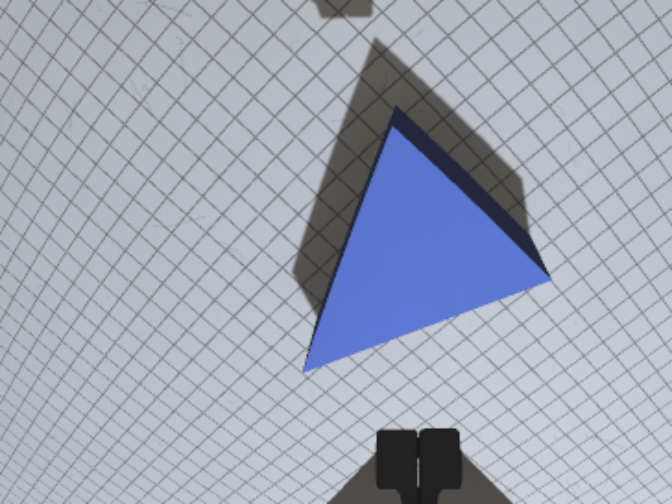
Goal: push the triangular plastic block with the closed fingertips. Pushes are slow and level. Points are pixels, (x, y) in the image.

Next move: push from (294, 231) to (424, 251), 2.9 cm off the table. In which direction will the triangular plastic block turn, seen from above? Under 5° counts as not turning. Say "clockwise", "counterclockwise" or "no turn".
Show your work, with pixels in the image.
In the image, it goes mostly right.
The center of mass is at (412, 243). Projected to the push's height, it's at (412, 249).
The push's line passes through the center of mass.
Pushing right, through the center of mass, slides it with almost no turn.
Answer: no turn
